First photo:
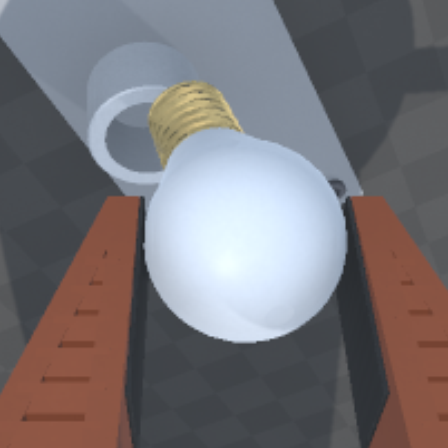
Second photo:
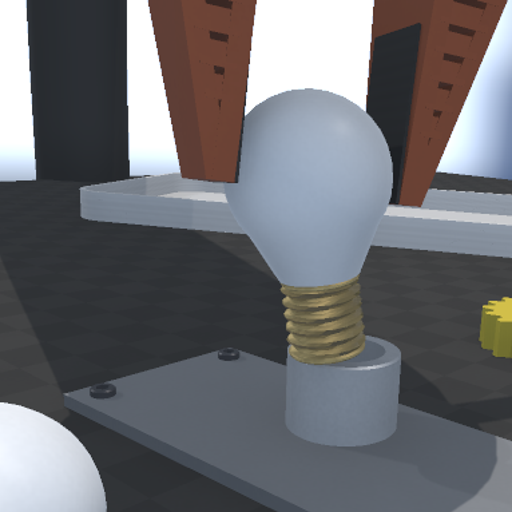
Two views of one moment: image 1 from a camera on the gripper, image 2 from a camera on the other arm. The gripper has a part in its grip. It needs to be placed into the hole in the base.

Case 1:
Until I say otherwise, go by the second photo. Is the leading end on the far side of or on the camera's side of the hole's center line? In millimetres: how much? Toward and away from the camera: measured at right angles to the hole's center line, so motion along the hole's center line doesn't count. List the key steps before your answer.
The second photo: leading end at (327, 350), hole at (344, 348)
The first photo: leading end at (186, 113), hole at (149, 138)
Let g be the gap along the axis, d the offset away from the second photo's camera, and s the offset to the right in the second photo
s ≈ -3.1 mm
In the second photo it looks -0.4 mm out along the axis: 0.95 g + 0.31 d = -0.4
In the first photo it looks -3.5 mm out along the axis: 0.6 g + 0.71 d - 0.37 s = -3.5
Solving: g = 2.4 mm, d = -8.5 mm
=> 8.5 mm to the camera's side
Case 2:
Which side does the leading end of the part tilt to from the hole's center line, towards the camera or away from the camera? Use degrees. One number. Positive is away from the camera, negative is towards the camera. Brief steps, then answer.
If it were straight, the part would be seen about 72° from end-on
It's seen about 69° from end-on
Its rear end leans 72 - 69 = 3° towards the camera, so its leading end points away from the camera
=> 3
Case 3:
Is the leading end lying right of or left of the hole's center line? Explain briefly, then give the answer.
Leading end at (327, 350), hole at (344, 348)
Gap along the axis ≈ 2.3 mm
Pushed straight in, it lands at (327, 363)
Its miss has a component of 16.7 px left
Scale that way ≈ 5.46 px/mm
Offset = 16.7 / 5.46 = 3.1 mm
=> left
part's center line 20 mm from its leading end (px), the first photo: (221, 189)
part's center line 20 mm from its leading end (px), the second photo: (315, 240)
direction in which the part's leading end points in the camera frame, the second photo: [0.09, 0.94, 0.33]
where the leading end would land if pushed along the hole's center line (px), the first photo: (185, 105)
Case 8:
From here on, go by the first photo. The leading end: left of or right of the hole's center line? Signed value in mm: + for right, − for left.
6.9
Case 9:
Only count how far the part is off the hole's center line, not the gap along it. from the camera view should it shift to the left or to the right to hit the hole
to the left
